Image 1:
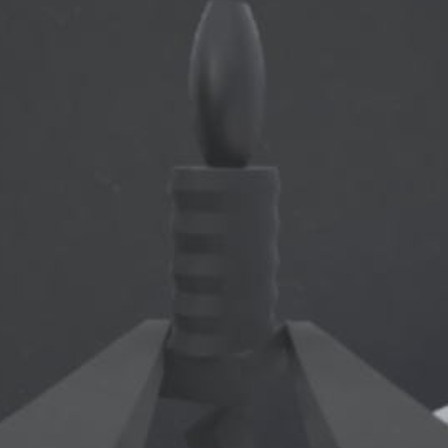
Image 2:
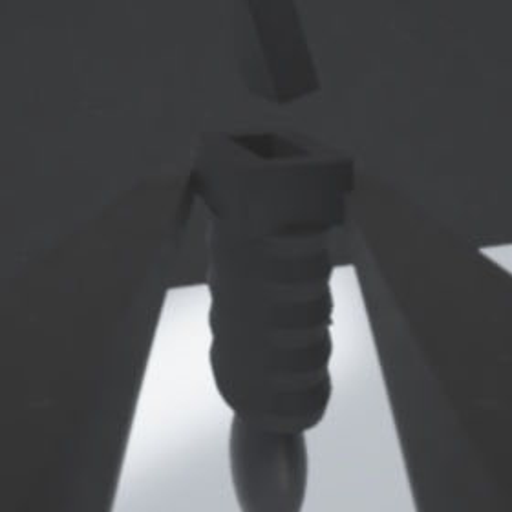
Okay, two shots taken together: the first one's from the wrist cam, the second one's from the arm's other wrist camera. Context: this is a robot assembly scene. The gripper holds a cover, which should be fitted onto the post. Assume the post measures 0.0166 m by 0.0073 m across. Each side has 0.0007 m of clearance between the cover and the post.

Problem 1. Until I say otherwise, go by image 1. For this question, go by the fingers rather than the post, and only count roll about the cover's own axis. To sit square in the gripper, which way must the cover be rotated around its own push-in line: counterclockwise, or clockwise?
It must be rotated counterclockwise, by 21.2 degrees.

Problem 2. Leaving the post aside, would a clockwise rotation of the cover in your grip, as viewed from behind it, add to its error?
Yes

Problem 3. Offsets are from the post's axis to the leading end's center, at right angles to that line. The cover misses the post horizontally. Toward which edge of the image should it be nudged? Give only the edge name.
left

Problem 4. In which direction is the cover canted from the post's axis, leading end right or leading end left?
left

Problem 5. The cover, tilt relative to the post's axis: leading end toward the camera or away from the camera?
away

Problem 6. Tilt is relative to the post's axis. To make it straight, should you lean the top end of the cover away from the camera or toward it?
away

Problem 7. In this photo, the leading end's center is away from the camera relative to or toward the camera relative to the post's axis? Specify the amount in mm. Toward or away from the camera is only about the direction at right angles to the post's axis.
toward, 4.2 mm

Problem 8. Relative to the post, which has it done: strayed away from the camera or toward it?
toward
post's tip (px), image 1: (213, 415)
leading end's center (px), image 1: (224, 381)
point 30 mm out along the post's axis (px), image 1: (171, 287)
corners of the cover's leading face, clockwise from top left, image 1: (154, 397), (209, 358), (285, 368), (243, 410)
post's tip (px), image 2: (282, 90)
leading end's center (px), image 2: (268, 145)
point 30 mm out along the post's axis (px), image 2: (331, 242)
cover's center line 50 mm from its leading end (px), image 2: (267, 408)
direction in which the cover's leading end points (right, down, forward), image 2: [0.00, -0.97, -0.23]
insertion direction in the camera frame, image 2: [-0.31, -0.90, -0.31]
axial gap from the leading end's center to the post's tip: 7.4 mm
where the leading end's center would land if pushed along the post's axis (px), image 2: (254, 105)
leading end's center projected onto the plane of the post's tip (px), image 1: (235, 413)

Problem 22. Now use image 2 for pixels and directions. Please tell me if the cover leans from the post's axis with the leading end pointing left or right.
right

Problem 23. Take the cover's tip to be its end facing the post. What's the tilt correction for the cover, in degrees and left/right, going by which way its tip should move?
18.3° left

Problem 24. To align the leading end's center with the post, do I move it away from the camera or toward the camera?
away

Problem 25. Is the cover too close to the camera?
Yes.
